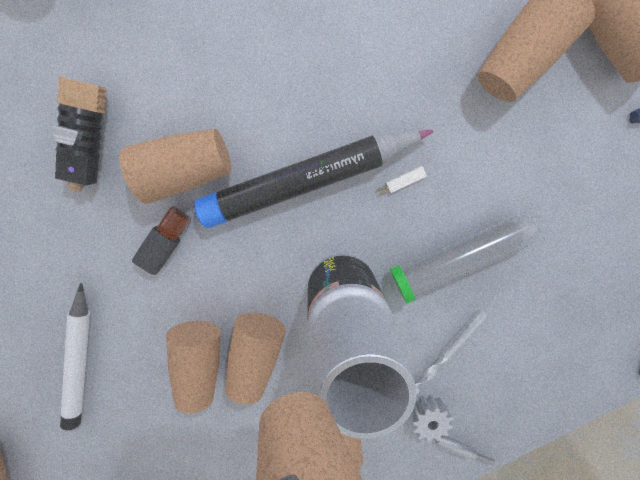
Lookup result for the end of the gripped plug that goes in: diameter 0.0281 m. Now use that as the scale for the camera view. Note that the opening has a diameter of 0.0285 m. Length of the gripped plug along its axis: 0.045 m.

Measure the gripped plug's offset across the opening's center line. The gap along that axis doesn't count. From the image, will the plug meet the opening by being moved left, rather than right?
No

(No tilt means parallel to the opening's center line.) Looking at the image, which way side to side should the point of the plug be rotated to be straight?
Right

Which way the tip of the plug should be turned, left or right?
It should be turned to the right.

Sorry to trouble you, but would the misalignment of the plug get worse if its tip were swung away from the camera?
No

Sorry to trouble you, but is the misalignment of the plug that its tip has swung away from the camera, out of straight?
No
